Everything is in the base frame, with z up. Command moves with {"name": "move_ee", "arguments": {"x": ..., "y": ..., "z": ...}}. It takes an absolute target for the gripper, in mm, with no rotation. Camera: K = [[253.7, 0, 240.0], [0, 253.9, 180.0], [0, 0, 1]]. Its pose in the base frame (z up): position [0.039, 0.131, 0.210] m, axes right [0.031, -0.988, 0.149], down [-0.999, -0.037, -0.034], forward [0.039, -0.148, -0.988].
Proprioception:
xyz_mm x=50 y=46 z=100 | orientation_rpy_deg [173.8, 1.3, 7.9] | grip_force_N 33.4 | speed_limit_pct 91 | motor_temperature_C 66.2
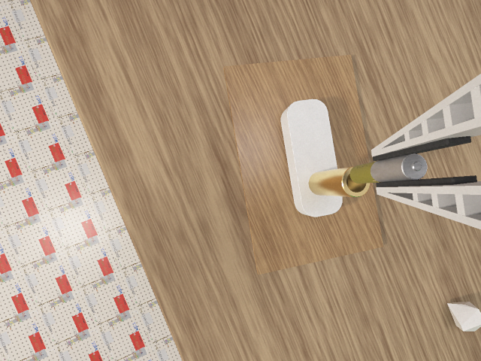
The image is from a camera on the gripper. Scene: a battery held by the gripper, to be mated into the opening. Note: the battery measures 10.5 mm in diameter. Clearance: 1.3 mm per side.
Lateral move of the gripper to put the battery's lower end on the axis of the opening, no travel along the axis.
{"name": "move_ee", "arguments": {"x": 46, "y": 41, "z": 100}}
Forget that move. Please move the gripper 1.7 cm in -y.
{"name": "move_ee", "arguments": {"x": 50, "y": 29, "z": 100}}
